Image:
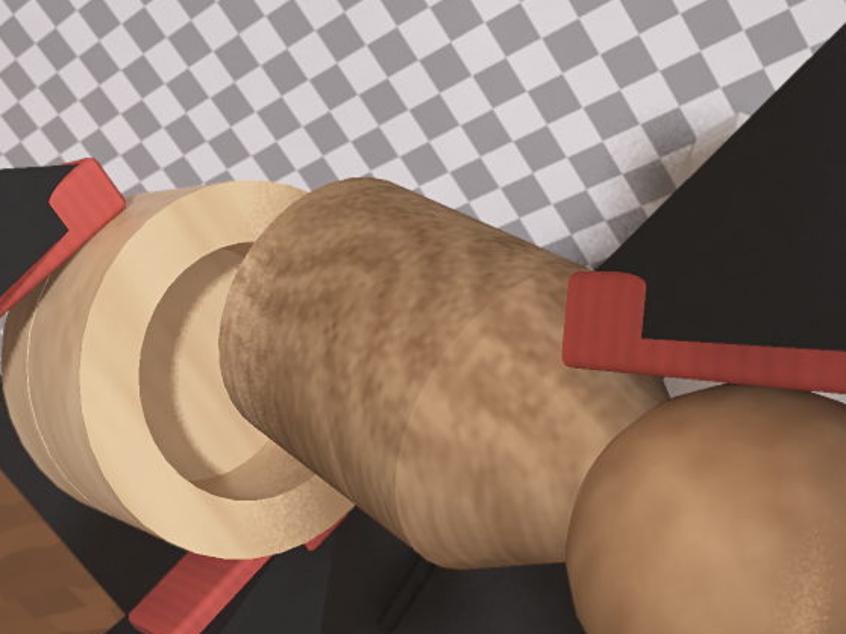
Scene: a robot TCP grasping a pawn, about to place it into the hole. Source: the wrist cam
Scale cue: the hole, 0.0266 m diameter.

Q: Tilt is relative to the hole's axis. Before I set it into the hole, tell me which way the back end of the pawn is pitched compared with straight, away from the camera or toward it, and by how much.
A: Away from the camera by 8°
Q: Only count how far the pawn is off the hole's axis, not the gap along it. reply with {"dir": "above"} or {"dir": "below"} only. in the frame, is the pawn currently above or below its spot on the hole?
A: {"dir": "above"}
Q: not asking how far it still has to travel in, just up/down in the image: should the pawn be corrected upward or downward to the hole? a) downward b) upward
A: a
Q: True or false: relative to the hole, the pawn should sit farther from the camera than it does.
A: True
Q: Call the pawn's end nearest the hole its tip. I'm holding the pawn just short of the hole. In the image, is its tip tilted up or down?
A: Up
